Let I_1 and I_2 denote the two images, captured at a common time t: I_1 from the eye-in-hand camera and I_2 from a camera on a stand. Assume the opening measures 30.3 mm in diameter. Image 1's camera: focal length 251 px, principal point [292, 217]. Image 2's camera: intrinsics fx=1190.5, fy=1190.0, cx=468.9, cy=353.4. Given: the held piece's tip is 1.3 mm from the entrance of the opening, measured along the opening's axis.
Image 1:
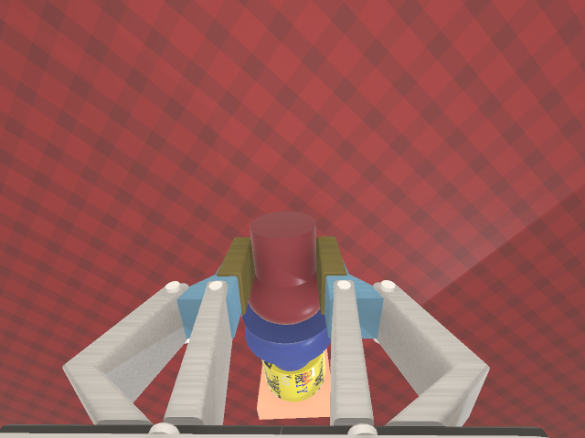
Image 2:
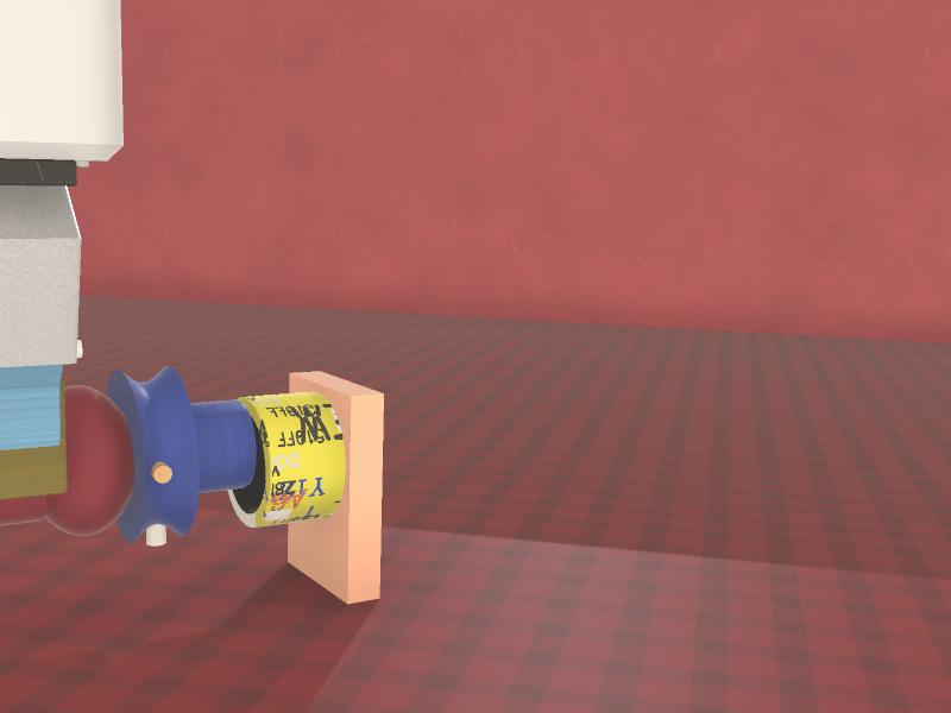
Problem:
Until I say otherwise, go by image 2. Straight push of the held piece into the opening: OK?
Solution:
Not yet. Swing the held piece's tail end 3° toward the camera, pivoting on its tip. Move the held piece 5.8 mm down in the image and 1.9 mm away from the camera. Then push it straight in.
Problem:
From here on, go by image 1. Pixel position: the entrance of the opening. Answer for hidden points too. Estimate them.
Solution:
[292, 344]
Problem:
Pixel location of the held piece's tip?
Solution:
[290, 351]
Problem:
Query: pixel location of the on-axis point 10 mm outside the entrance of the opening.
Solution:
[290, 332]
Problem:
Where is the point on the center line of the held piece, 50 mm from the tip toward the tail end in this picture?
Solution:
[286, 283]
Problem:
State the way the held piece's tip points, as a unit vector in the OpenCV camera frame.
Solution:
[0.04, 0.92, 0.38]
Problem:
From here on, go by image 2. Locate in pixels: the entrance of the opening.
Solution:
[245, 462]
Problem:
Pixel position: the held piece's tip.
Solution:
[242, 443]
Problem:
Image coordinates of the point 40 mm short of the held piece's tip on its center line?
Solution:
[107, 457]
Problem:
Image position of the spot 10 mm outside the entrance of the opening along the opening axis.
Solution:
[213, 465]
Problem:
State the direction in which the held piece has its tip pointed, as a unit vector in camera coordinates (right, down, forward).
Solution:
[0.87, -0.06, 0.49]
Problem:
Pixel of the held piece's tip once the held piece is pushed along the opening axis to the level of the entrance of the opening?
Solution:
[246, 443]
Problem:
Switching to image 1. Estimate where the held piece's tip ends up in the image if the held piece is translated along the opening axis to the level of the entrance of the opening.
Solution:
[291, 352]
